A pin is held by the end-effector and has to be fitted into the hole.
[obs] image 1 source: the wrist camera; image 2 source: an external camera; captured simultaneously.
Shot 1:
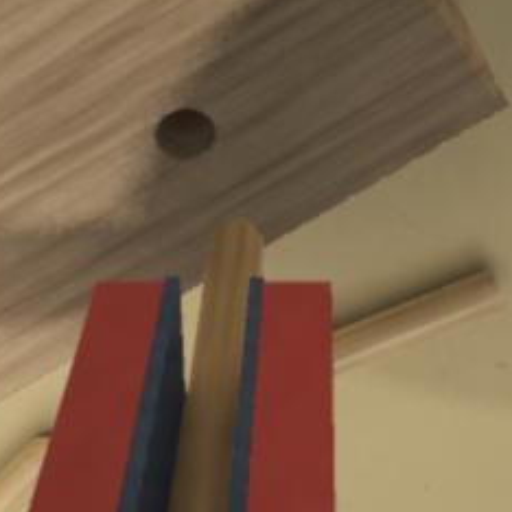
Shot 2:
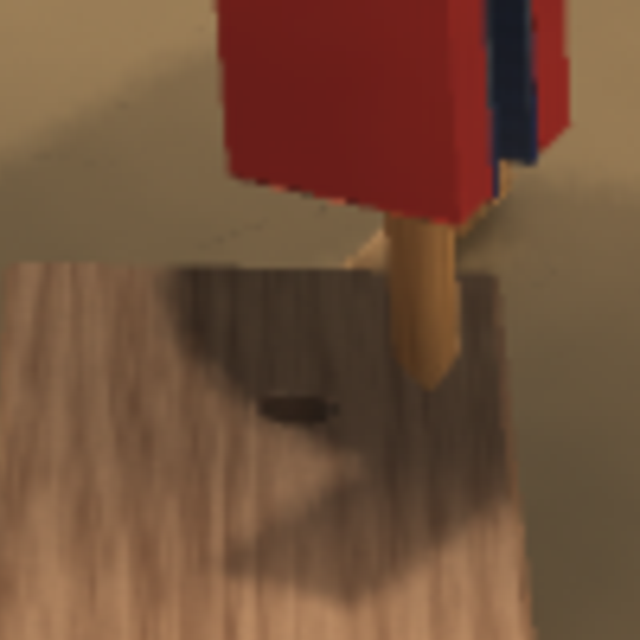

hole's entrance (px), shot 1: (185, 135)
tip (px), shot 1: (239, 222)
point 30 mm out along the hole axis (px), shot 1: (179, 423)
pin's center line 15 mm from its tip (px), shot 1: (224, 349)
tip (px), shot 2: (428, 385)
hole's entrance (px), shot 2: (296, 408)
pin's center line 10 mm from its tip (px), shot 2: (421, 269)
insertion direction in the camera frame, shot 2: [-0.06, 0.94, 0.33]
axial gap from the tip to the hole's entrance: 2.3 mm
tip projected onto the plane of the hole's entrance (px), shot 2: (427, 413)
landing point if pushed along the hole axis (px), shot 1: (238, 205)
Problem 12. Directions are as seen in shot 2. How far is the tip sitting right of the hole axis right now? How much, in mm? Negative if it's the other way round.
10.0
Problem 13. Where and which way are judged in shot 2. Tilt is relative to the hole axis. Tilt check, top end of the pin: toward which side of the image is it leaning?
Left
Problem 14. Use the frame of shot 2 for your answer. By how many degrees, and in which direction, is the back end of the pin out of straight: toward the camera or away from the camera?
5°, toward the camera
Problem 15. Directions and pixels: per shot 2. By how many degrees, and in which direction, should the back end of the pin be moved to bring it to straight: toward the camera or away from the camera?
5°, away from the camera
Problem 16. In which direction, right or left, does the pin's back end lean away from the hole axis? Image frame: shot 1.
left
